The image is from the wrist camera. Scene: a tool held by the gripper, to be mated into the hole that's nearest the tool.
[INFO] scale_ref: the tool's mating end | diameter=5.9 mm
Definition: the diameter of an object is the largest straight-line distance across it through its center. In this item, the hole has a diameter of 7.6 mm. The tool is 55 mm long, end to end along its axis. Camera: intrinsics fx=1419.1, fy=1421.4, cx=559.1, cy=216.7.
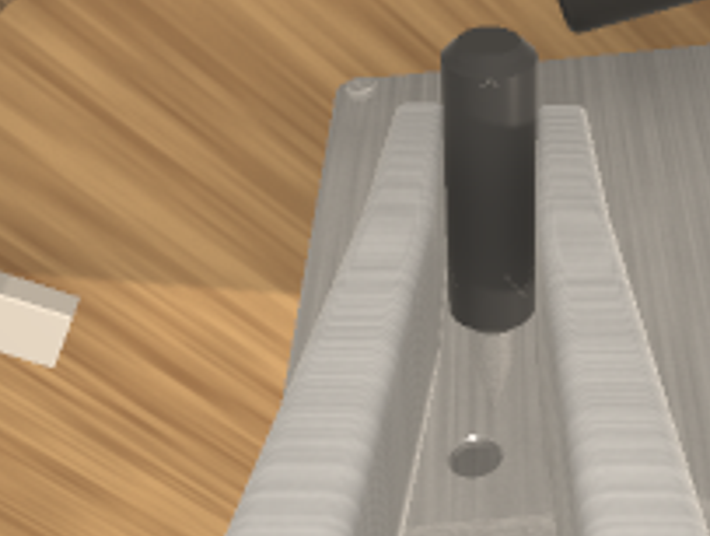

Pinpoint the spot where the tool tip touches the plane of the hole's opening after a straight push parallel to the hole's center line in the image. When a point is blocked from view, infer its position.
[502, 459]
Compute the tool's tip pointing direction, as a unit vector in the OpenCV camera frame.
[-0.02, 0.83, 0.56]
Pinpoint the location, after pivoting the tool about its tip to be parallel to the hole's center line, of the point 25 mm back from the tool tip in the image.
[470, 257]
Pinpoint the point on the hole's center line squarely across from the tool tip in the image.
[465, 400]
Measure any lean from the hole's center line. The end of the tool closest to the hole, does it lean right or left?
It leans left.
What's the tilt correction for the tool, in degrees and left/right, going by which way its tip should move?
6° right
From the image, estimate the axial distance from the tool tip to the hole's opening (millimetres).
10.6
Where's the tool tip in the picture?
[493, 403]
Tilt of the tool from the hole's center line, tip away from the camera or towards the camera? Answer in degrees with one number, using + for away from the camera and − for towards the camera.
0
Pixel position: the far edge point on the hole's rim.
[472, 437]
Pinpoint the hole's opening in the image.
[475, 456]
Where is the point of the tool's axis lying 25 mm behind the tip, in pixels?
[491, 253]
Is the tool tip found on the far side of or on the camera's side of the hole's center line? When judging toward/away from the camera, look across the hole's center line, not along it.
Camera's side
